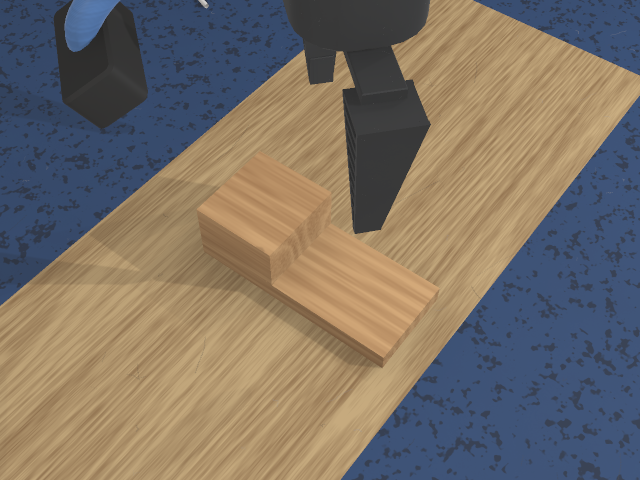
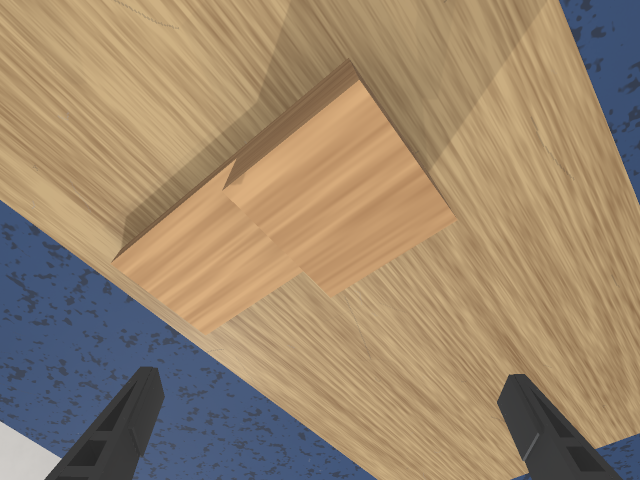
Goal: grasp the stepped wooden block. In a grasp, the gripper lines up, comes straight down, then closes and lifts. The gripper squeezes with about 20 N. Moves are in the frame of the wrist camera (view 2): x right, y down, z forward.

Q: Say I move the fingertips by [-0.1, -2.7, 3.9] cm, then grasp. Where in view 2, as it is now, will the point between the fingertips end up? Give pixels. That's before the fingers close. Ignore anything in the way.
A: [327, 282]

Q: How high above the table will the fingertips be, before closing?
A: 2.7 cm

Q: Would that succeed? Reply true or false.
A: false

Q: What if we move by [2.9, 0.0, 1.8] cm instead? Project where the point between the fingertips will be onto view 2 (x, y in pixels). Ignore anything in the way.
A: [415, 366]

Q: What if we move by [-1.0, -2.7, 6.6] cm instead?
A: [307, 277]

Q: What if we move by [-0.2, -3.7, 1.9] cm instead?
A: [326, 260]

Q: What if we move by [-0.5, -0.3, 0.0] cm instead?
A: [316, 376]
